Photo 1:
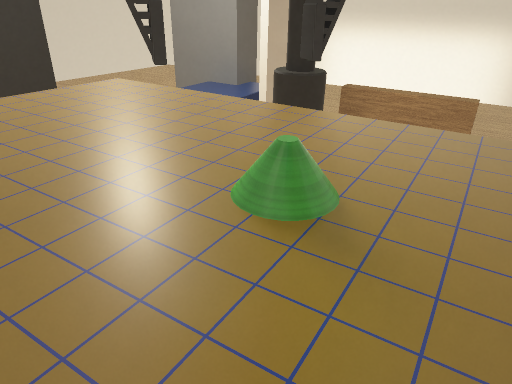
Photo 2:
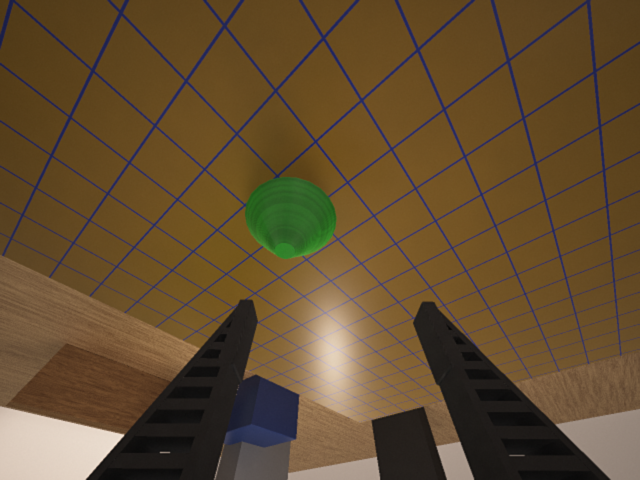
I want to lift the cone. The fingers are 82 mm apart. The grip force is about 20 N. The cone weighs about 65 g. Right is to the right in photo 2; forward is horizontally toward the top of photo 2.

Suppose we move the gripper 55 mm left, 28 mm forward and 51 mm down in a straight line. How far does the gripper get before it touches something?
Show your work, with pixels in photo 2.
Path of the gripper's tip: (336, 311) to (245, 213)
Height above the table: 88 mm to 37 mm
Nothing is in the way.
Answer: All the way
